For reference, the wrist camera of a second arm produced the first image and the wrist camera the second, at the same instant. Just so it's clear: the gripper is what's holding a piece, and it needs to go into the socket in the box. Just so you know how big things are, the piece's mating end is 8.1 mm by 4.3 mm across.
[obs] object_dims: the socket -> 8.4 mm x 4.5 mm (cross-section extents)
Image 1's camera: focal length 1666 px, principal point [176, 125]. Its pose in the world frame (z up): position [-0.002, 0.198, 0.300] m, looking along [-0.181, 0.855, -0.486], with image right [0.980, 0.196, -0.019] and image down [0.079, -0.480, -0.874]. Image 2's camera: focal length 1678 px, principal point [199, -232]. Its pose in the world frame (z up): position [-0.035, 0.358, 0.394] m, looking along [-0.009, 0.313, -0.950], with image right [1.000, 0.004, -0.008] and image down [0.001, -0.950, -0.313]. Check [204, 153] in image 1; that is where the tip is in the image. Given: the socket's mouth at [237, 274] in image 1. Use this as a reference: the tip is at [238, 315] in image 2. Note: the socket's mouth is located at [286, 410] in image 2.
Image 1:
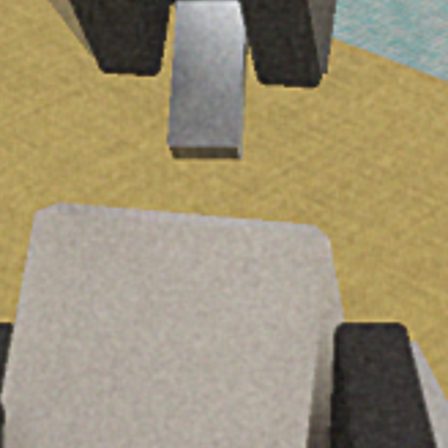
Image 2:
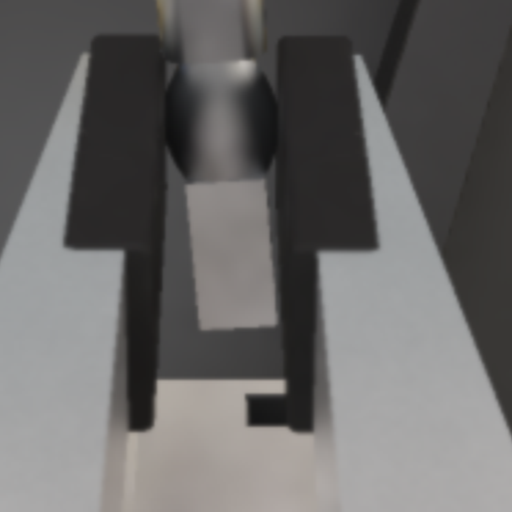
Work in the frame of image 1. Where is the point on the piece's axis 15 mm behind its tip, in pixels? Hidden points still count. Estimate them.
[212, 33]
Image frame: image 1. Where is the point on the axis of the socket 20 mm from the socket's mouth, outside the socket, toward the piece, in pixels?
[259, 108]
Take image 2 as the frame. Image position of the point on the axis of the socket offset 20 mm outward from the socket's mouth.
[289, 258]
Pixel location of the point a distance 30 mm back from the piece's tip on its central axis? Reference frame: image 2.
[216, 70]
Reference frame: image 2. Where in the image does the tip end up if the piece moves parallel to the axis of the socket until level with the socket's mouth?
[237, 417]
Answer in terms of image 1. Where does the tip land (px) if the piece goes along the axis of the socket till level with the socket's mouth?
[188, 267]
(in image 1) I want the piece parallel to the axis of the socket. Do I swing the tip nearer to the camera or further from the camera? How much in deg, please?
further, 1 degree
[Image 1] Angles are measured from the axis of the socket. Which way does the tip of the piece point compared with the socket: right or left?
Right
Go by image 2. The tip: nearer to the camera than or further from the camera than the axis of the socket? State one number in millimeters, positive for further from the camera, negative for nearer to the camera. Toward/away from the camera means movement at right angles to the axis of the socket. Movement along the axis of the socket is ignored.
-1
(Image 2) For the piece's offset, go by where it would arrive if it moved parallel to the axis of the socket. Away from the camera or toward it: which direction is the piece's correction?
Away from the camera.
